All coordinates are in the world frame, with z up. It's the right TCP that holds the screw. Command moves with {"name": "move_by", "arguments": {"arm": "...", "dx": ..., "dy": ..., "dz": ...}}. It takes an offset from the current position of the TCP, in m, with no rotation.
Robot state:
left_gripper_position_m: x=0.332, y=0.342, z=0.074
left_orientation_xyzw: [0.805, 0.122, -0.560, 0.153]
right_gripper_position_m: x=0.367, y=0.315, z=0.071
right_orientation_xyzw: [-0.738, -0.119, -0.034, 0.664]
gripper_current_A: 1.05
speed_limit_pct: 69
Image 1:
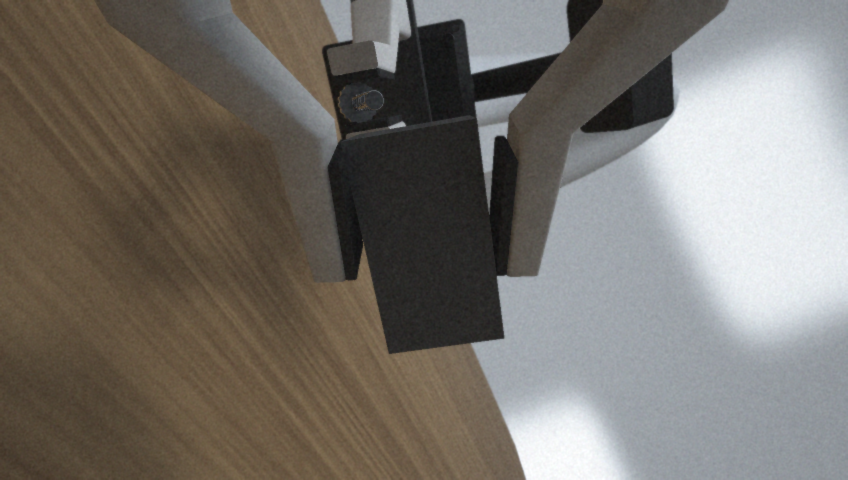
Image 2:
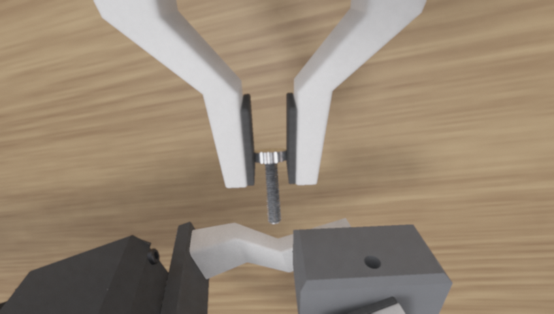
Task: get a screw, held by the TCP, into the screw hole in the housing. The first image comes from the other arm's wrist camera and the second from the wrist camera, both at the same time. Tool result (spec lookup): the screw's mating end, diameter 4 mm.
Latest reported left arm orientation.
[0.805, 0.122, -0.560, 0.153]

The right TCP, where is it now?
x=0.367, y=0.315, z=0.071
